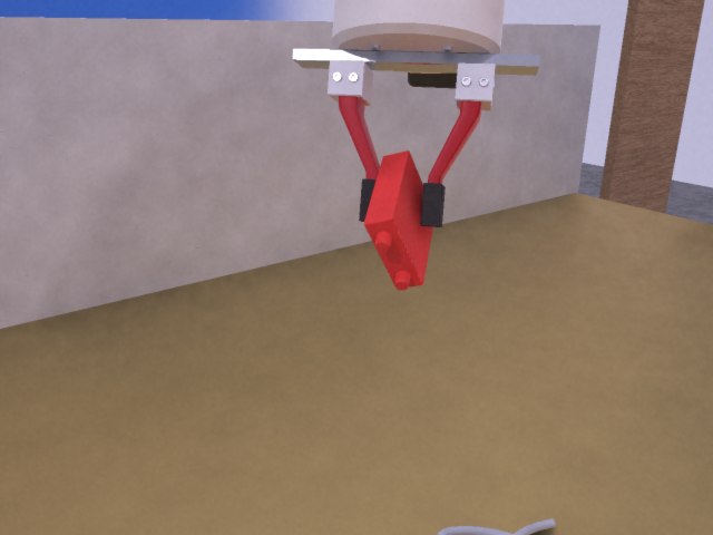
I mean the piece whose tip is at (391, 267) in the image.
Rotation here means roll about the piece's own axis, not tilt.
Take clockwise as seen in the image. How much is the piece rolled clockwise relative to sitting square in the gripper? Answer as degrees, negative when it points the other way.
-19
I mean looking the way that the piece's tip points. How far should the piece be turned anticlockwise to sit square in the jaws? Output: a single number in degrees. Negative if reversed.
19
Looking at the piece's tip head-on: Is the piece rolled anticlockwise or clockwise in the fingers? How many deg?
19° anticlockwise
